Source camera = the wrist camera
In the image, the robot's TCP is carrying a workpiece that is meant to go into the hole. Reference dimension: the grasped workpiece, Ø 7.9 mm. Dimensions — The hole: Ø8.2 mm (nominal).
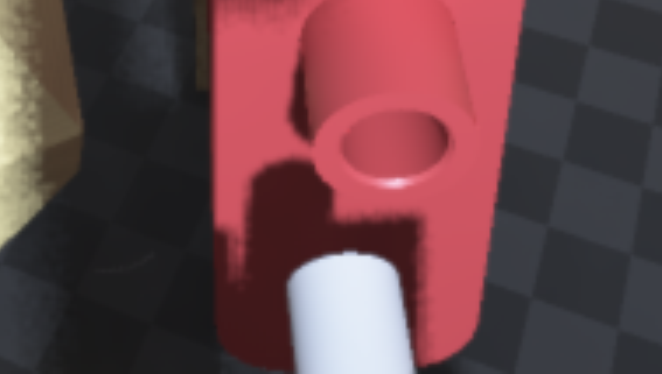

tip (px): (342, 284)
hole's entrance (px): (395, 149)
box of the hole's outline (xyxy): [342, 113, 449, 183]
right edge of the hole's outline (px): (449, 143)
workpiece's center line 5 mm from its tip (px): (353, 357)
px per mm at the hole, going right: 13.2
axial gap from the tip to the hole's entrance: 9 mm
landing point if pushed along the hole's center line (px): (329, 168)
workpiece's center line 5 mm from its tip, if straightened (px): (350, 354)
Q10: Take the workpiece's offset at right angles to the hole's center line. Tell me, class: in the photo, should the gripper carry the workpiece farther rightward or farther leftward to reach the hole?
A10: It should carry it farther rightward.
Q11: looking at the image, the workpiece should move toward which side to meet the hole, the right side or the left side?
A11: the right side
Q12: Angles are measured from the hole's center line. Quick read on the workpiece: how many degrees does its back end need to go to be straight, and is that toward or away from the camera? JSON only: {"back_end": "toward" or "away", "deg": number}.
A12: {"back_end": "toward", "deg": 5}
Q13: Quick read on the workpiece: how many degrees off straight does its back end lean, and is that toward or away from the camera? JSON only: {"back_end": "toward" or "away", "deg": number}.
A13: {"back_end": "away", "deg": 5}
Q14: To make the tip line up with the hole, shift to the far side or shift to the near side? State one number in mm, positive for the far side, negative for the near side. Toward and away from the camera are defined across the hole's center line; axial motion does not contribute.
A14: -1
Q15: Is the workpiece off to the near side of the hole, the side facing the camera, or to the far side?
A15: far
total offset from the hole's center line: 5 mm
